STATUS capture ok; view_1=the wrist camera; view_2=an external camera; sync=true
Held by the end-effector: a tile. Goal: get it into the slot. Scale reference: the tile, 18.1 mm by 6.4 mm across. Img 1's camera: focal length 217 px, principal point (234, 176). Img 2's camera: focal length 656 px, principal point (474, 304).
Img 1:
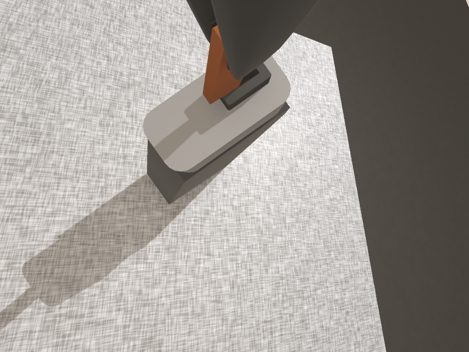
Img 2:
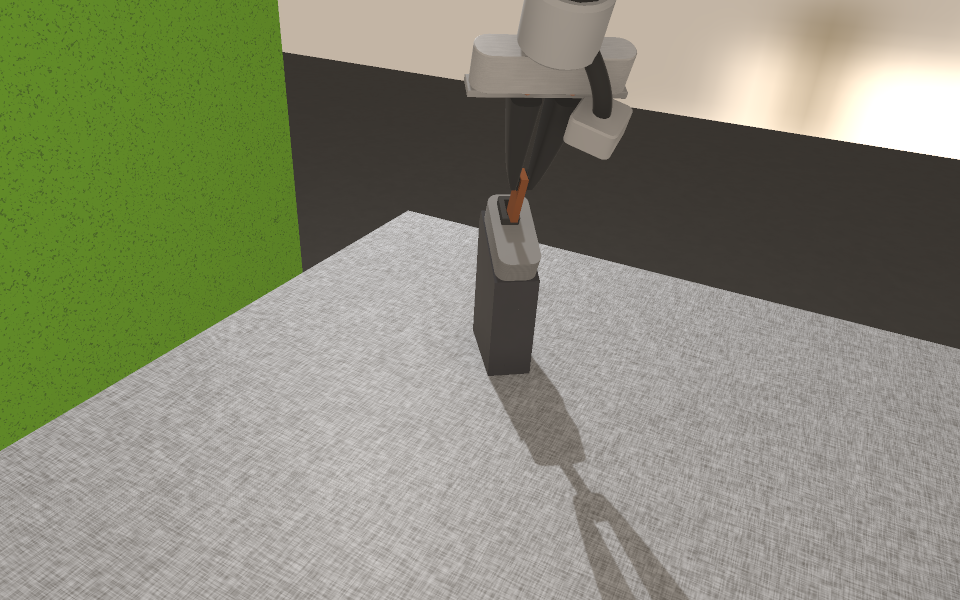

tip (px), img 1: (220, 90)
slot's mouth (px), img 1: (241, 77)
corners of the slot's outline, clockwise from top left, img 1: (223, 82), (252, 62), (259, 72), (230, 93)
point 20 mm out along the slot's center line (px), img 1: (243, 55)
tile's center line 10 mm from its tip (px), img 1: (224, 80)
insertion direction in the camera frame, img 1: [-0.02, 0.01, 1.00]
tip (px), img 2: (512, 216)
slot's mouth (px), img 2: (509, 207)
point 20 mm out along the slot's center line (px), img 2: (512, 191)
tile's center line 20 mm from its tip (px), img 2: (516, 198)
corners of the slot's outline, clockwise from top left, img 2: (503, 199), (511, 199), (514, 214), (507, 214)
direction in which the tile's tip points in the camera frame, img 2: [-0.17, 0.70, 0.69]
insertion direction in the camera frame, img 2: [-0.12, 0.56, 0.82]
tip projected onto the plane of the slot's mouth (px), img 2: (511, 217)
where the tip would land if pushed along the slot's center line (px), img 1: (221, 92)
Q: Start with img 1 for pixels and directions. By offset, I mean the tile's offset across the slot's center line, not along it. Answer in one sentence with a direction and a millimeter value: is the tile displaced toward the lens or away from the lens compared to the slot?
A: It is displaced 8 mm toward the lens.
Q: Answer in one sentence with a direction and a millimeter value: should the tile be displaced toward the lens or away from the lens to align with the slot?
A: It should be displaced 8 mm away from the lens.
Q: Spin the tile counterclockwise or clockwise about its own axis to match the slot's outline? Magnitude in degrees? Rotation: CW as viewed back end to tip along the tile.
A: 0°
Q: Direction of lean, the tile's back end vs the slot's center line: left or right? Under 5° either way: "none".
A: right
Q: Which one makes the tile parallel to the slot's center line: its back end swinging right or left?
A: left
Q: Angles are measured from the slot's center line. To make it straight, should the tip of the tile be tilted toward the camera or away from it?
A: The tip should be tilted 3° away from the camera.
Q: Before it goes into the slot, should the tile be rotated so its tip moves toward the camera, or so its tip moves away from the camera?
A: It should be rotated so its tip moves away from the camera.
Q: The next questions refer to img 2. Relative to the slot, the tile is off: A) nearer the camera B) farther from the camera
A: A
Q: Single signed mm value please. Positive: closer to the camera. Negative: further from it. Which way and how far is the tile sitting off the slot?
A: 12
